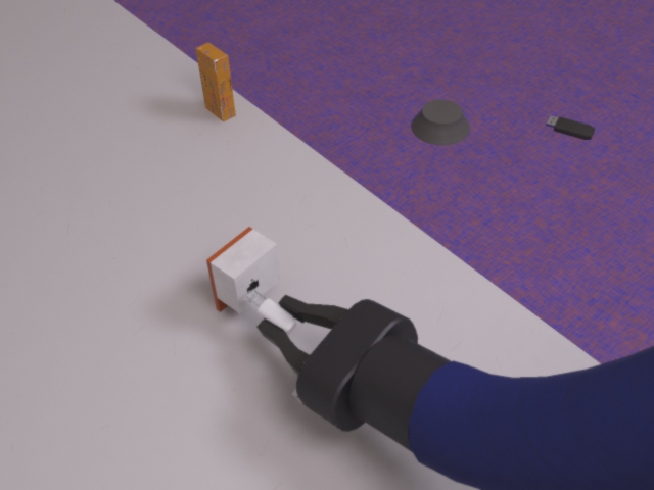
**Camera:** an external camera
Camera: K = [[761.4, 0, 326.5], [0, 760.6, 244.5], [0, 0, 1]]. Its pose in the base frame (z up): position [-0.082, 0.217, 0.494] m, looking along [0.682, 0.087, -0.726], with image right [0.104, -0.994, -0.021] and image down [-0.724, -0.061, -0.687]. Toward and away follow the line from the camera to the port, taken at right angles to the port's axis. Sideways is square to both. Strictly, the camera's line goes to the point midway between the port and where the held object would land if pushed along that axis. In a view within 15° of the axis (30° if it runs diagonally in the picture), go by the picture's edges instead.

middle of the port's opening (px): (252,287)
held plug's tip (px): (248,295)
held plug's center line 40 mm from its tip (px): (287,325)
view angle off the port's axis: 60 degrees
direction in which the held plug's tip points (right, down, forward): [-0.77, -0.54, 0.34]
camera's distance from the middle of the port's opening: 60.4 cm
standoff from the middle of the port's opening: 6 mm
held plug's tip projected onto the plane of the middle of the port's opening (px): (243,292)
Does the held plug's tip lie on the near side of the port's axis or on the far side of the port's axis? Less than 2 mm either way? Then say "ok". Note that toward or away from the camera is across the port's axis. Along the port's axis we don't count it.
near side
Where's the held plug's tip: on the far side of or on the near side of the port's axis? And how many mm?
near side, 8 mm
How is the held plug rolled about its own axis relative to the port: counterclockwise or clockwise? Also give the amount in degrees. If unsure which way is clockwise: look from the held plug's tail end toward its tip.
Can't tell exactly from this view: probably between 13 degrees clockwise and 19 degrees counterclockwise. A closer look or another angle would help.
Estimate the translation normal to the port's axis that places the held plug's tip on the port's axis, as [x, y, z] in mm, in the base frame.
[8.3, -5.7, -3.2]
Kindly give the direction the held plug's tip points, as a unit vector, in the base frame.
[0.54, 0.83, 0.14]
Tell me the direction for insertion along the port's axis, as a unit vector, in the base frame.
[0.57, 0.82, 0.00]
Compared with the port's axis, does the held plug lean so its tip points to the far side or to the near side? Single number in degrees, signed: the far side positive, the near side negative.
-8
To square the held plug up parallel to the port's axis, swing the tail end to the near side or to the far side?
near side
